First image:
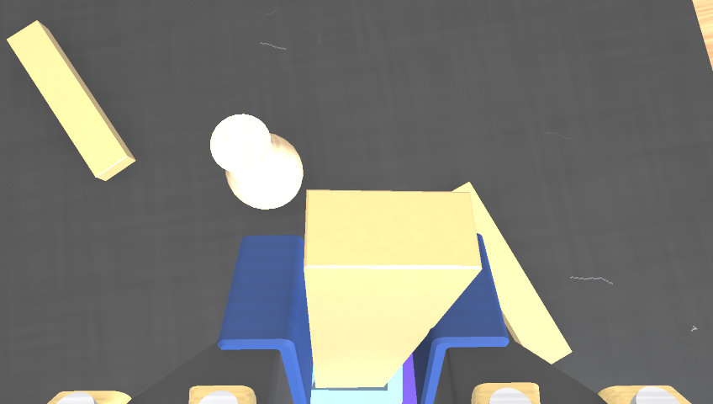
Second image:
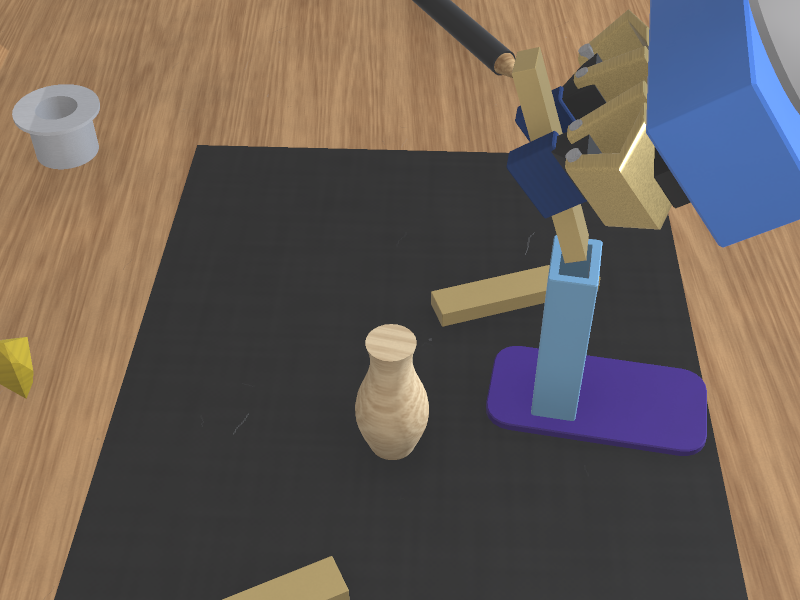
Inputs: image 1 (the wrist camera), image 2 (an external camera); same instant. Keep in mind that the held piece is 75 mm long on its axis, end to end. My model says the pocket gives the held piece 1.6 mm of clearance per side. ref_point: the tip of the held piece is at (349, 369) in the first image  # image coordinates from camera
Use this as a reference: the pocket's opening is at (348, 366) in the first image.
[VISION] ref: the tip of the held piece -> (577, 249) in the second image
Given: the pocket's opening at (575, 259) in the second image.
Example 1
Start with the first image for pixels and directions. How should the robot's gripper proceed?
Tilt the held piece's tail end 4 degrees to the left and 19 degrees toward the bottom of the picture, pivoting on its tip. Then push it straight in.
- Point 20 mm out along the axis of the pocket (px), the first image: (345, 384)
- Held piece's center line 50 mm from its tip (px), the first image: (368, 306)
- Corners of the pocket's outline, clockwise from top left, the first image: (310, 342), (387, 343), (387, 390), (309, 390)
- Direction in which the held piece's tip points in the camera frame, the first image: [-0.06, 0.48, 0.88]
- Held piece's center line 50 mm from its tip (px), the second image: (544, 127)
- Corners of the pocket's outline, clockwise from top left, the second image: (563, 241), (592, 244), (589, 278), (558, 274)
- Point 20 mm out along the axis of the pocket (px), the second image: (582, 215)
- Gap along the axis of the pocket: 4.5 mm
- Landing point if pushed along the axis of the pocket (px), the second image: (575, 258)
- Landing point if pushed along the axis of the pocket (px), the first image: (349, 366)
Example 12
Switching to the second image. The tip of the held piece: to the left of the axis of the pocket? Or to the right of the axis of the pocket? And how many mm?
0.0 mm
